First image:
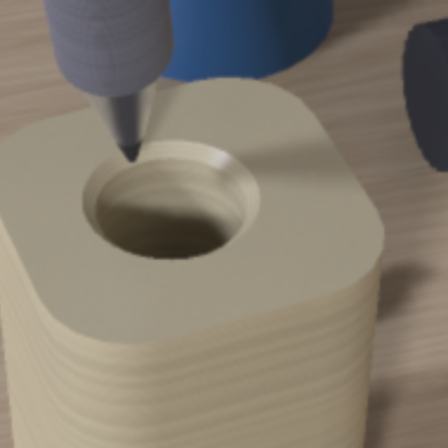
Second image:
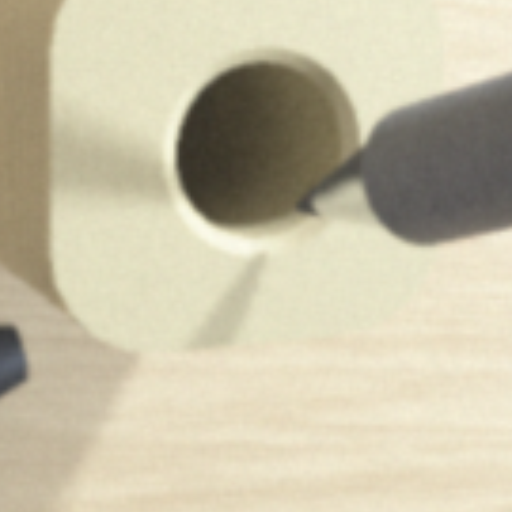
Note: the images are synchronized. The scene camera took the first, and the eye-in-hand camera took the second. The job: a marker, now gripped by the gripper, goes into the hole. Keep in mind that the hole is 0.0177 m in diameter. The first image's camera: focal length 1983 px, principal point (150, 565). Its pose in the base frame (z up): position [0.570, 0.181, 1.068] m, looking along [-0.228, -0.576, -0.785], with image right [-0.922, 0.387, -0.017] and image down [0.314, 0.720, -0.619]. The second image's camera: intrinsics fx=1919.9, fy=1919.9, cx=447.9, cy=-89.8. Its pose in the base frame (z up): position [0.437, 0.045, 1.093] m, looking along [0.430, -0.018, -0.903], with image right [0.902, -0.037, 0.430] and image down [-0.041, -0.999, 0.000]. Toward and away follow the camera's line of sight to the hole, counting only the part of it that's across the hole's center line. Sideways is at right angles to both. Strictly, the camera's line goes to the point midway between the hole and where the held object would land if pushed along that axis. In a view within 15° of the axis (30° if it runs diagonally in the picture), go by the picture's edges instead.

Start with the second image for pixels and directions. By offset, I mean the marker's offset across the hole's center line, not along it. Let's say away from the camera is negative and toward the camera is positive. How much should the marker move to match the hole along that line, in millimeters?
+5 mm
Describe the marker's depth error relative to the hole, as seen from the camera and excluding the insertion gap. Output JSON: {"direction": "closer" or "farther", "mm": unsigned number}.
{"direction": "farther", "mm": 5}
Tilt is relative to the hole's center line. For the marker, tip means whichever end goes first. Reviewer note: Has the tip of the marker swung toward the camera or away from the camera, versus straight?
The tip has swung 4° toward the camera.
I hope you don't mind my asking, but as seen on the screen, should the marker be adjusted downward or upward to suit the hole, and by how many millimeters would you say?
Upward, 4 mm
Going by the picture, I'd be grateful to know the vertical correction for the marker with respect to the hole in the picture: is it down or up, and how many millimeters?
Up, 4 mm
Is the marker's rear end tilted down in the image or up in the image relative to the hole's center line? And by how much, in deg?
up, 17°
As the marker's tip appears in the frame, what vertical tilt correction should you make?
Tip tilted up
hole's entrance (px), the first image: (171, 198)
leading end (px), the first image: (132, 158)
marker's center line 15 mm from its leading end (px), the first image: (120, 82)
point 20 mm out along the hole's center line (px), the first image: (169, 57)
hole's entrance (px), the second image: (264, 151)
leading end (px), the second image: (301, 206)
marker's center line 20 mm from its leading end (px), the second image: (411, 177)
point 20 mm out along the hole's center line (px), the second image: (341, 176)
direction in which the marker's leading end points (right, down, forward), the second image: [-0.56, 0.25, 0.79]
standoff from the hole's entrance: 3 mm
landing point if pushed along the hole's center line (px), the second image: (291, 202)
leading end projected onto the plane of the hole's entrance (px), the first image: (132, 176)
